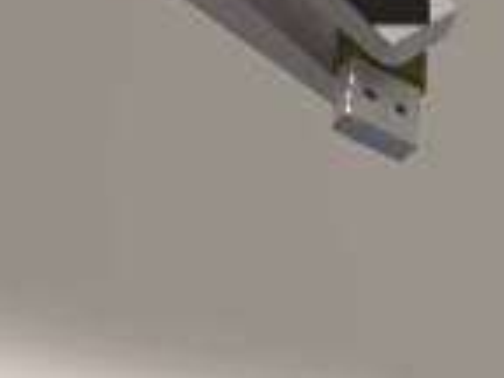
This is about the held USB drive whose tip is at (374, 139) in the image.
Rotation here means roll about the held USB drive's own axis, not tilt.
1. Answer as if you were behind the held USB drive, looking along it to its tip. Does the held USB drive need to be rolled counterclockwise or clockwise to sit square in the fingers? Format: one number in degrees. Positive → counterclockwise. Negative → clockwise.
-9
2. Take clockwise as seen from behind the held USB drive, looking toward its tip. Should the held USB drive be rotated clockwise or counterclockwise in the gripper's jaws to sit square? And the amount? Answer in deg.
9° clockwise
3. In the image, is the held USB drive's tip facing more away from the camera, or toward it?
Toward
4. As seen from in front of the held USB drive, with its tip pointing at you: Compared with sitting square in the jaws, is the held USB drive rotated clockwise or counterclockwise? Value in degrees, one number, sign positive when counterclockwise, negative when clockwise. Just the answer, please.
-9
